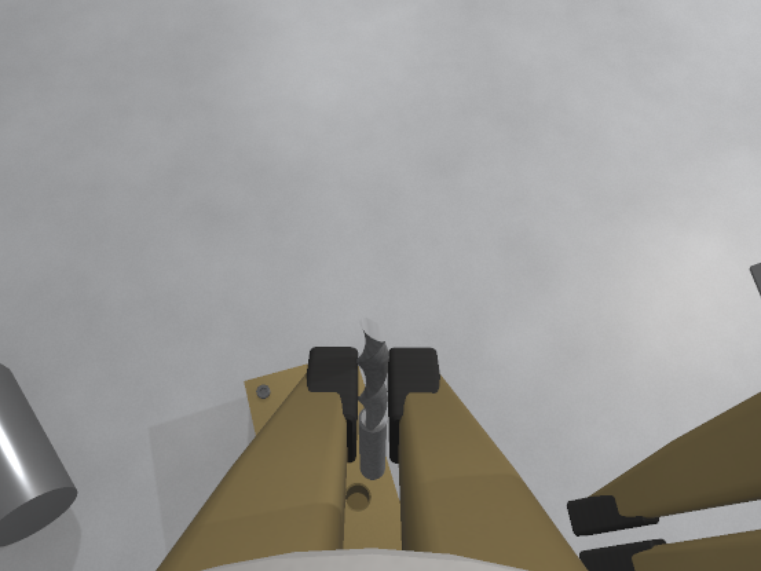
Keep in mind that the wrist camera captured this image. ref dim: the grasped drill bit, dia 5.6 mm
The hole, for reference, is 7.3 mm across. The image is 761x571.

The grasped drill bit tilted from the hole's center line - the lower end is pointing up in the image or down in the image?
down
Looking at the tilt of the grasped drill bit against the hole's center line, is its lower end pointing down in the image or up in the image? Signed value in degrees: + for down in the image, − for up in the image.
10
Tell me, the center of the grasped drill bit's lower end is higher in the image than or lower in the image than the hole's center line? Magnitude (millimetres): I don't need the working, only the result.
lower, 5 mm
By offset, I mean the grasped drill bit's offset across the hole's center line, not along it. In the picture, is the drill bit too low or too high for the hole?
It's too low in the picture.
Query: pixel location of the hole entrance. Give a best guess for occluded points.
(357,497)
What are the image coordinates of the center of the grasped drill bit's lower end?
(372,468)
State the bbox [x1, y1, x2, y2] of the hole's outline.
[345, 484, 369, 509]
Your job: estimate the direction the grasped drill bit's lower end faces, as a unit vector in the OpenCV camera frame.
[0.02, 0.62, 0.79]
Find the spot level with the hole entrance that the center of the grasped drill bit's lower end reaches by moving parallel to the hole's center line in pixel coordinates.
(368,512)
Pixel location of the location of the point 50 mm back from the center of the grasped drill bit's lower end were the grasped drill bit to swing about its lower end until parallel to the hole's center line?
(378,404)
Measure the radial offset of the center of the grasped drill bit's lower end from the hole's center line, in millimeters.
6 mm
